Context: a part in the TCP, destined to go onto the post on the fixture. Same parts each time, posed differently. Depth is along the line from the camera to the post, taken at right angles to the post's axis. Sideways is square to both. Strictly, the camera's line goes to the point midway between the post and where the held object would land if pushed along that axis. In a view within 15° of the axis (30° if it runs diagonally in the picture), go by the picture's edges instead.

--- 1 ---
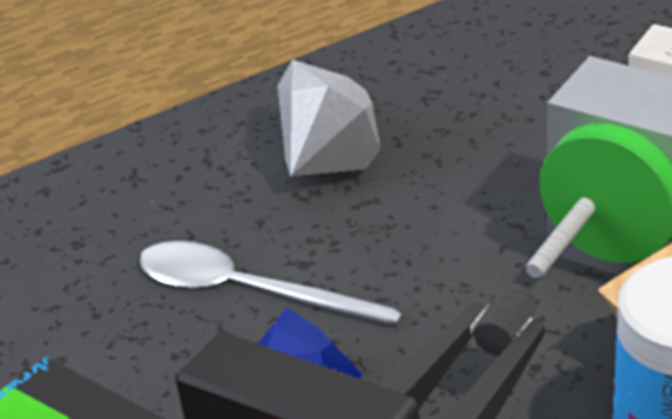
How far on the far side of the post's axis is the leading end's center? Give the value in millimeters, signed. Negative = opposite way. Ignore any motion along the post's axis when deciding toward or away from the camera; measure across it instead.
3.8
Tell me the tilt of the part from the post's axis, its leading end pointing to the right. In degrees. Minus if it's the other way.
-6
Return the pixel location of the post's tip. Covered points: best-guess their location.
(534, 271)
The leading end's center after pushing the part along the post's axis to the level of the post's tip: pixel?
(533, 279)
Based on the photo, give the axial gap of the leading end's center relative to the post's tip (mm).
13.4

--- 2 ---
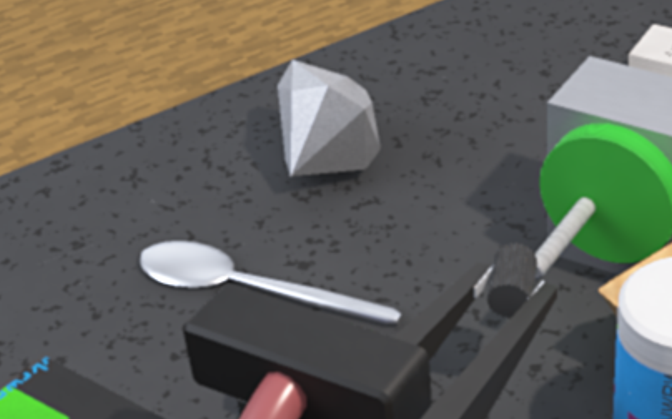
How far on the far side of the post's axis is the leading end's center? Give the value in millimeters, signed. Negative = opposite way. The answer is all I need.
-5.5
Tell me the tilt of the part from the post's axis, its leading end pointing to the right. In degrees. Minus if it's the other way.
-18
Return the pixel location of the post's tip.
(534, 271)
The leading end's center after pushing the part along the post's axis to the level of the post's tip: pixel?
(524, 250)
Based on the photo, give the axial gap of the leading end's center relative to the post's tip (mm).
6.9

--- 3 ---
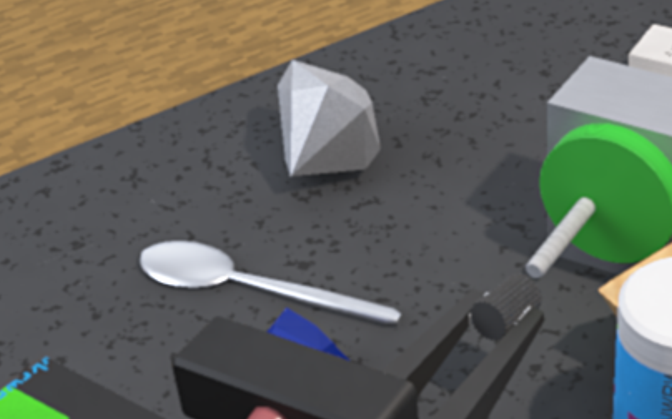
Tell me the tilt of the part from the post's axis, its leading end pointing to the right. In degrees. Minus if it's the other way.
9
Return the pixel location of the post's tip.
(534, 271)
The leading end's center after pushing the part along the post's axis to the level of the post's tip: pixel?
(539, 273)
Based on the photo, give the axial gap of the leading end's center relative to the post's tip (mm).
12.8

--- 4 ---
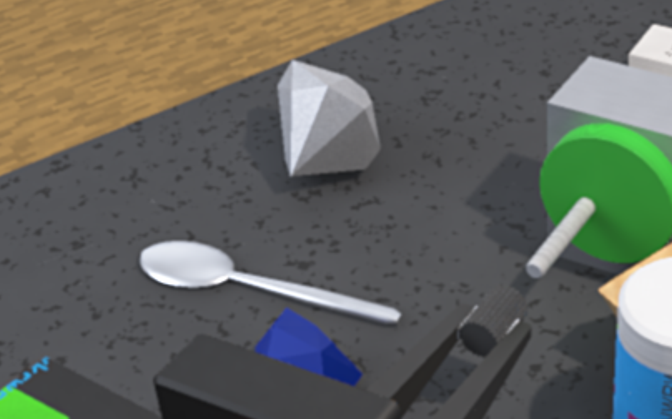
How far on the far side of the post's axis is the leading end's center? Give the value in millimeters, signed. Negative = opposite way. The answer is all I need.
0.0
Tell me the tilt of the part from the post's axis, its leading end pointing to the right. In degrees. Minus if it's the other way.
0
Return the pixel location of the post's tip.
(534, 271)
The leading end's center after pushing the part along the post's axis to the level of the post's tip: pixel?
(534, 271)
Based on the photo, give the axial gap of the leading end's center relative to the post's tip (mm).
20.5

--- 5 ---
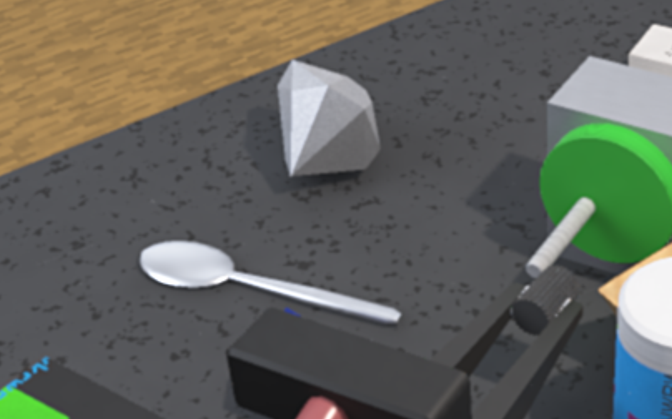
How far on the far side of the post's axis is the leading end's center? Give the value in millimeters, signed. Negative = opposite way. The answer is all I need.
-5.9
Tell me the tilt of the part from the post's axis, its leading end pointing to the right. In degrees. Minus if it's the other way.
3
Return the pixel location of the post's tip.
(534, 271)
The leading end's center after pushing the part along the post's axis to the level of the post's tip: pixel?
(563, 280)
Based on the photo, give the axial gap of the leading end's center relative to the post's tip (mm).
2.1

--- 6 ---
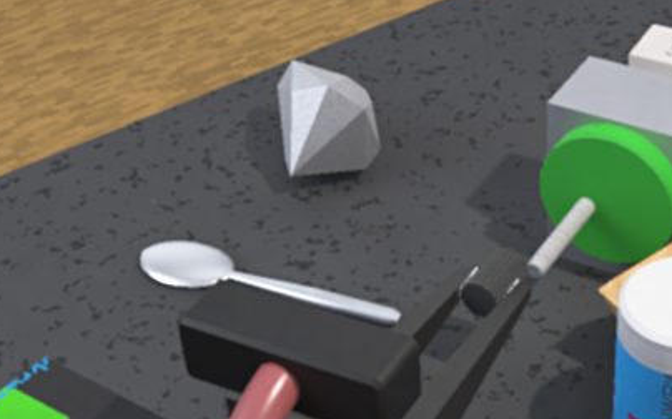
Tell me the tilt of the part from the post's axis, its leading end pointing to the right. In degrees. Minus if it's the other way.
1
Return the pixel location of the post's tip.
(534, 271)
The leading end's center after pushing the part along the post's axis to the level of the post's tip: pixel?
(510, 263)
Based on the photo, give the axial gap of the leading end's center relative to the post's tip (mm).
0.5

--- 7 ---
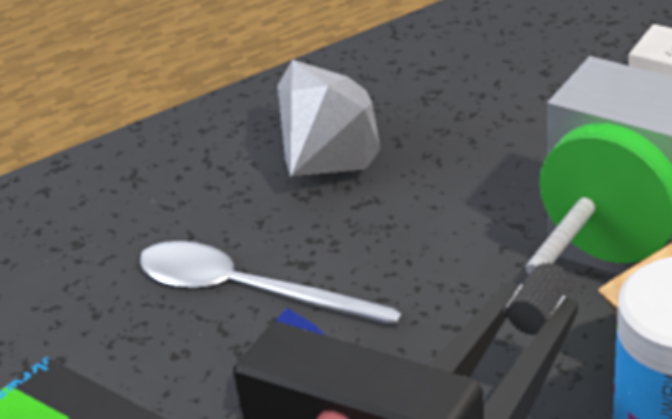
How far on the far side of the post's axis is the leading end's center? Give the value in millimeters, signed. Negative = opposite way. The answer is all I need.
-7.4
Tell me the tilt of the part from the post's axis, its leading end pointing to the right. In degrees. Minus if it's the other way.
-3
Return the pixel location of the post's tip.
(534, 271)
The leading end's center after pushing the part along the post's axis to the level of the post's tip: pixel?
(558, 272)
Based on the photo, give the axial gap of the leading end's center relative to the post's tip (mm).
4.8

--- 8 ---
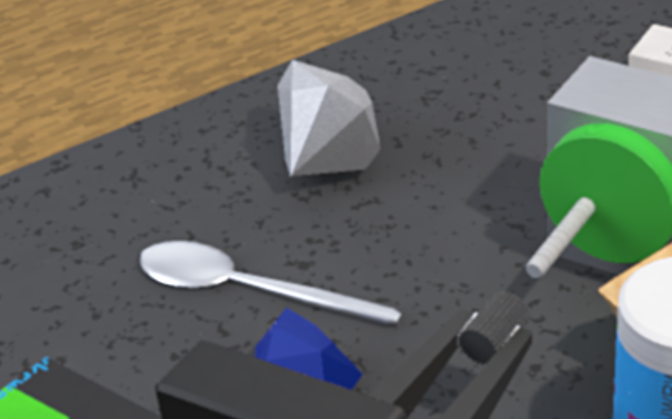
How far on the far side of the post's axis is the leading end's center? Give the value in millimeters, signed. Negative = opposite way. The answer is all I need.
-2.5
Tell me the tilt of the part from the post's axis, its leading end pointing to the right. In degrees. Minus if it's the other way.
1
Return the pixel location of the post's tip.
(534, 271)
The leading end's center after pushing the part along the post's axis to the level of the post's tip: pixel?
(540, 270)
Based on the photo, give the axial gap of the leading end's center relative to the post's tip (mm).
24.8
